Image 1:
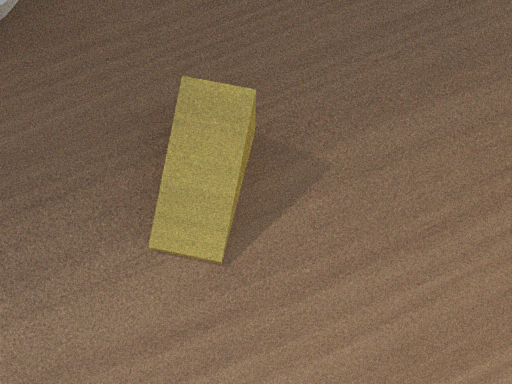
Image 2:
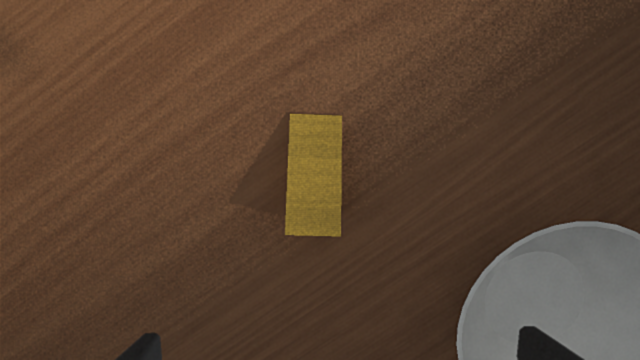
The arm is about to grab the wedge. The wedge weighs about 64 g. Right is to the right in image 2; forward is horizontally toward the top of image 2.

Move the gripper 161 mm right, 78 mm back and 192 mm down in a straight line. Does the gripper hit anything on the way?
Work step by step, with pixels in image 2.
Path of the gripper's tip: (342, 346) to (527, 289)
Height above the table: 212 mm to 20 mm
After 243 mm, a finger hits the bowl at (462, 311).
Answer: Yes
